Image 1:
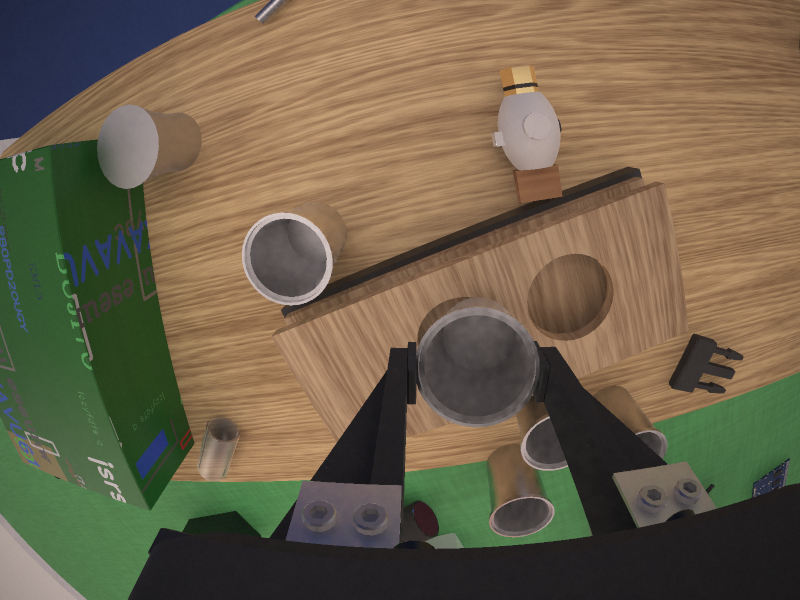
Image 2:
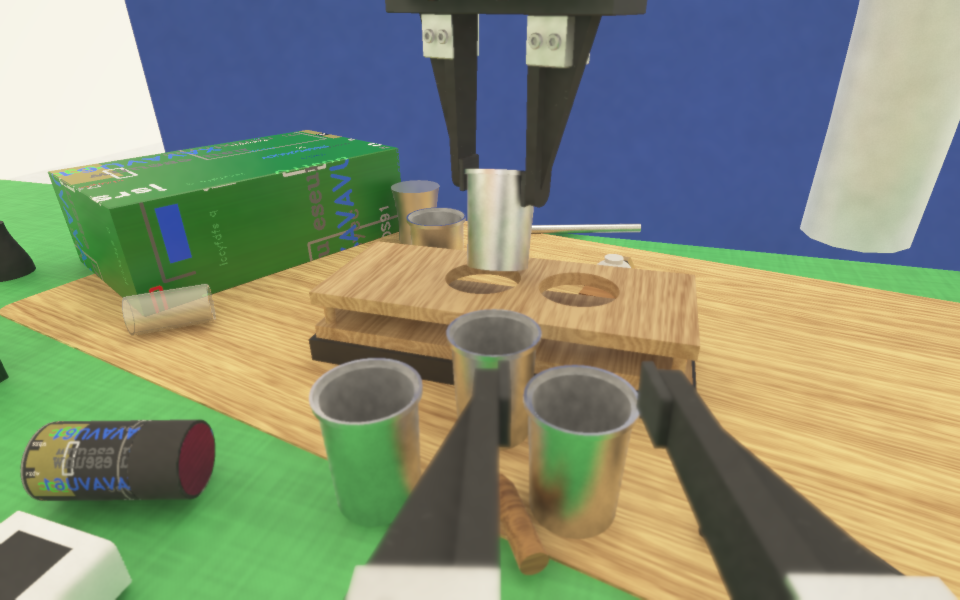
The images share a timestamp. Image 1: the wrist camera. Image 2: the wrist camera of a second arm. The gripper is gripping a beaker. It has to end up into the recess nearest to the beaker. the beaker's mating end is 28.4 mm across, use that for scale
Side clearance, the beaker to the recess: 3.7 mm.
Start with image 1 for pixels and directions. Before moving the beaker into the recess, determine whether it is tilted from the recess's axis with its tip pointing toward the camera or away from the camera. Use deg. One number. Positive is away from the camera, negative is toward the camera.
15.3

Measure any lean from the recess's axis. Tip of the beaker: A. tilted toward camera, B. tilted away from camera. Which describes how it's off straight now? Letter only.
B

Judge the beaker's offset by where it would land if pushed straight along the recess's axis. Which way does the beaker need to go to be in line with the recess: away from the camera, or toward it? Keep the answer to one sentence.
It needs to go away from the camera.

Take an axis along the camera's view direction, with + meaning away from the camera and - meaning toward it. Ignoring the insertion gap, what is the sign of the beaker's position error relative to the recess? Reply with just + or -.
-

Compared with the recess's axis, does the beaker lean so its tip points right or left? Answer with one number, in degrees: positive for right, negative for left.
4.0
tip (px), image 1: (478, 335)
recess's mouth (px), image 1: (463, 340)
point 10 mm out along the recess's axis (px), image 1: (465, 352)
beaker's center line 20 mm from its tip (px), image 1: (477, 348)
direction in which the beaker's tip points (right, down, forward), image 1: [0.19, -0.13, 0.97]
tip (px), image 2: (497, 266)
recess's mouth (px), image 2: (483, 277)
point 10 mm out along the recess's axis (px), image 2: (482, 257)
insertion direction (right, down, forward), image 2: [0.02, 0.89, 0.46]
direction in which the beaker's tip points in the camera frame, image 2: [-0.04, 0.98, 0.20]
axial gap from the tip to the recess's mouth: 5.3 mm
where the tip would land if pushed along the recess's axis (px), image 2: (497, 276)
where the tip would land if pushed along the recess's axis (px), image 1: (476, 329)
